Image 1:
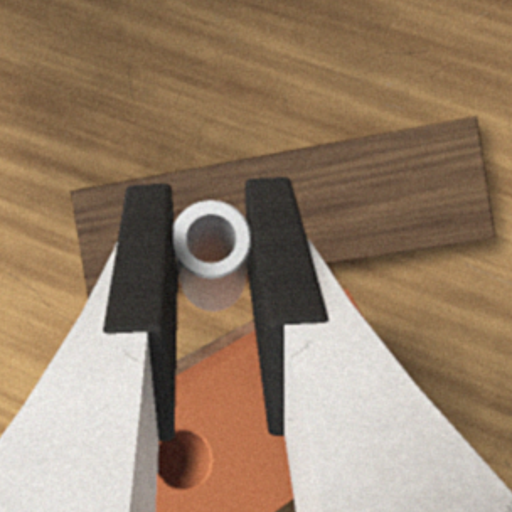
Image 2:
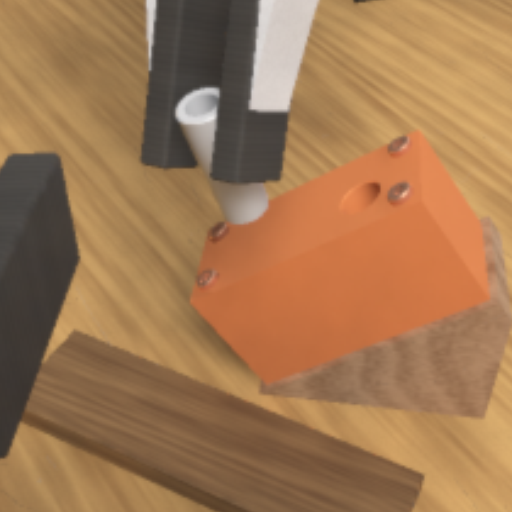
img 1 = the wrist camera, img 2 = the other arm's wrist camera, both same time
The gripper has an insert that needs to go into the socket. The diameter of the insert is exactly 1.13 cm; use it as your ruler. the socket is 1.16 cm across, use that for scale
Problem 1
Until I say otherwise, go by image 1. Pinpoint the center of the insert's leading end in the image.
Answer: (213, 280)
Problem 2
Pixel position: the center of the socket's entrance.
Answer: (184, 459)
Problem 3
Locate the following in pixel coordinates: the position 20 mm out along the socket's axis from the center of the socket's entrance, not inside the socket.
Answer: (218, 459)
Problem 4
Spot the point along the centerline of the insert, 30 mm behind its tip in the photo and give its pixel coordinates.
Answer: (211, 239)
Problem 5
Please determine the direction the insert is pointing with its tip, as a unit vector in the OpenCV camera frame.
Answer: [0.03, 0.23, 0.97]
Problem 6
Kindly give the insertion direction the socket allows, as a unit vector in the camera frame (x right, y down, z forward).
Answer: [-0.32, 0.25, 0.92]
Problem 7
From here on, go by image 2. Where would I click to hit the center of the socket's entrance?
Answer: (360, 197)
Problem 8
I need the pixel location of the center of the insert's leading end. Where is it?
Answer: (244, 205)
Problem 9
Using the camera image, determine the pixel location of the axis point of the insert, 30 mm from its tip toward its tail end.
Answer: (201, 106)
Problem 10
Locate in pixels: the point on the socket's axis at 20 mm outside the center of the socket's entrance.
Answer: (319, 141)
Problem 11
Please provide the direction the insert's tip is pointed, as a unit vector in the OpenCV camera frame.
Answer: [0.26, 0.67, 0.70]
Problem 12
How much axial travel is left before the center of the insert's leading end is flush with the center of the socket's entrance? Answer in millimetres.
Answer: 29 mm
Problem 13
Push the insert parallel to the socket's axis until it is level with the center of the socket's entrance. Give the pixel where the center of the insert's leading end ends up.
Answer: (312, 288)
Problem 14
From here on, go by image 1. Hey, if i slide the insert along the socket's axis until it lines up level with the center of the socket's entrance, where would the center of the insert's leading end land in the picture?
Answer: (166, 308)
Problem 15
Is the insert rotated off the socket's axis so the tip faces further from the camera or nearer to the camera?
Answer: Further
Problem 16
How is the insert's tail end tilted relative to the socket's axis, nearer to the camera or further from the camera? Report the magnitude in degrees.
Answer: Nearer, 20°
